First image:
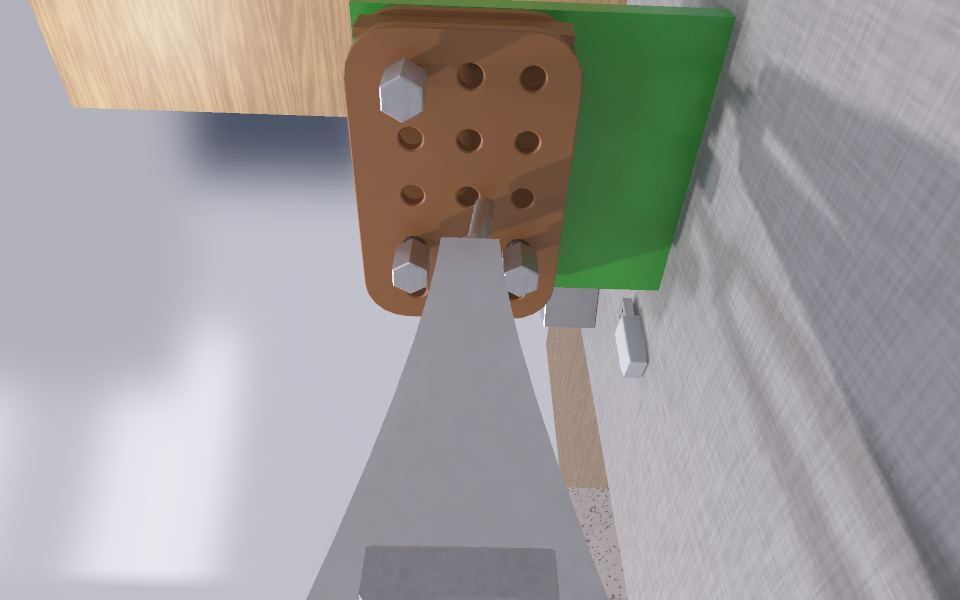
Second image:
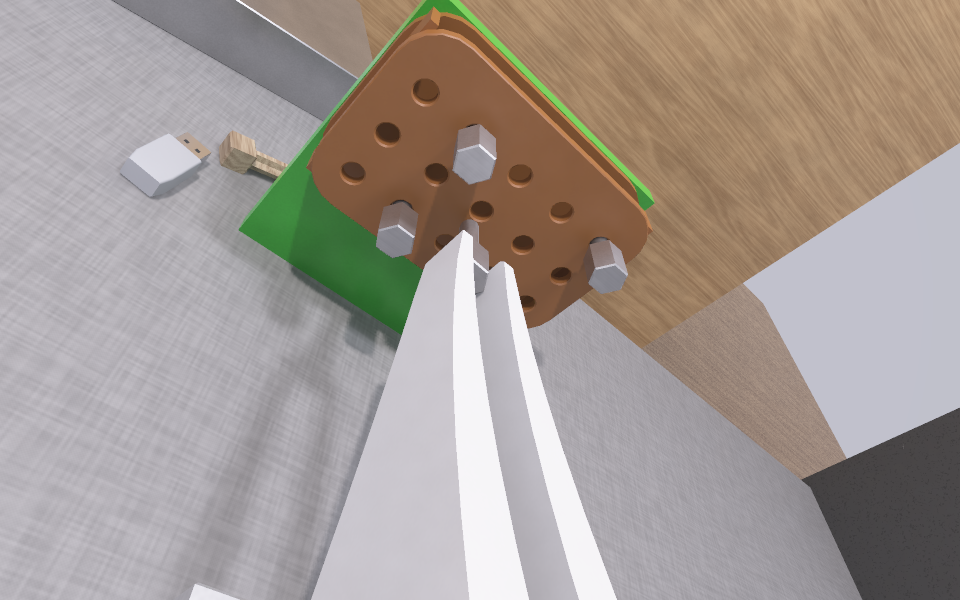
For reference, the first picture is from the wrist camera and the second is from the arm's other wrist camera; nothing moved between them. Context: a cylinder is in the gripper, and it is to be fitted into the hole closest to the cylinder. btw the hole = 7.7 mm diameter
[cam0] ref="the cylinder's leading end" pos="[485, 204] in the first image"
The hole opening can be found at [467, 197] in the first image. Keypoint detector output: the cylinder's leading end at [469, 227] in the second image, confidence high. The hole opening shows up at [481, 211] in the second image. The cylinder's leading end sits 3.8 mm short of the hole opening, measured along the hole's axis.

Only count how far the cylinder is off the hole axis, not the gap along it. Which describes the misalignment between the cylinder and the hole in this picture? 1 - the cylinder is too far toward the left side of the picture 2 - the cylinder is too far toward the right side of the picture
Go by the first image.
2
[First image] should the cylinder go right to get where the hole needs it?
no
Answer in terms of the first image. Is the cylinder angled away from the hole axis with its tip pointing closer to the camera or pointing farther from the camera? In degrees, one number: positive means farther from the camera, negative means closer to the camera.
-6
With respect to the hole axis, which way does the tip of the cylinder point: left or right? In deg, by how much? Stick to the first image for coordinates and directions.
7° right
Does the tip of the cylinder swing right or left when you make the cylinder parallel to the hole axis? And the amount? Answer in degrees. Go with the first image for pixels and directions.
7° left
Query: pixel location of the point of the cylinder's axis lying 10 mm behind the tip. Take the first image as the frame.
[481, 222]
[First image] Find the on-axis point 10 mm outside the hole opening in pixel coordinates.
[467, 212]
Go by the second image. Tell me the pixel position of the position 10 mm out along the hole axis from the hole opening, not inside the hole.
[481, 227]
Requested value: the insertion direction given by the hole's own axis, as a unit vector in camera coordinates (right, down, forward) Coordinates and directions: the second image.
[0.00, -0.64, 0.77]
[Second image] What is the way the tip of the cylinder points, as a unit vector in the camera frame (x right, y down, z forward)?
[0.00, -0.50, 0.86]
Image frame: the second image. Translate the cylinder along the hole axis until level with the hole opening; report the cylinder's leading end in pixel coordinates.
[469, 221]
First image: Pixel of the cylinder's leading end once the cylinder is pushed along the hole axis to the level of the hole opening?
[485, 198]
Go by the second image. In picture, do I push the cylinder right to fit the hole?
Yes
